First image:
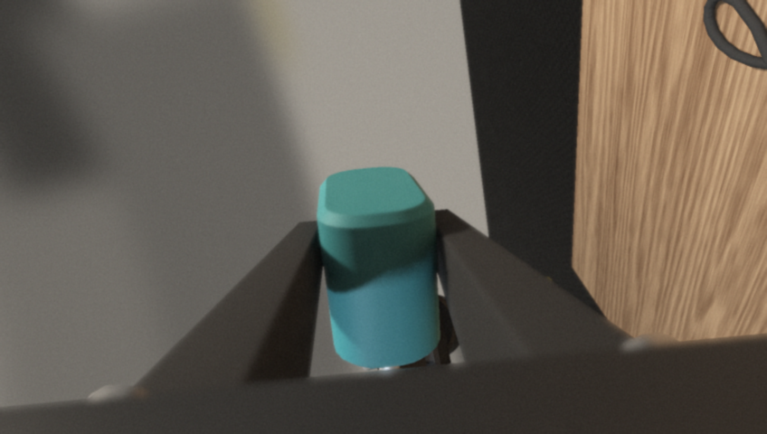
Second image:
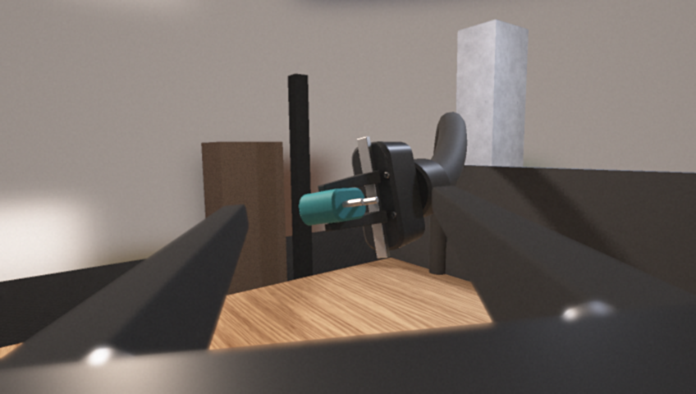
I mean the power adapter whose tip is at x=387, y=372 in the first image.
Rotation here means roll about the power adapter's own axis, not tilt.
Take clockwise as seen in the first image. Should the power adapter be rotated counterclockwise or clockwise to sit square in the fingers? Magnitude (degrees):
3.4° clockwise
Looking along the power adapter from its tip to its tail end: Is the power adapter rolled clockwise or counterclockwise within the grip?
Clockwise
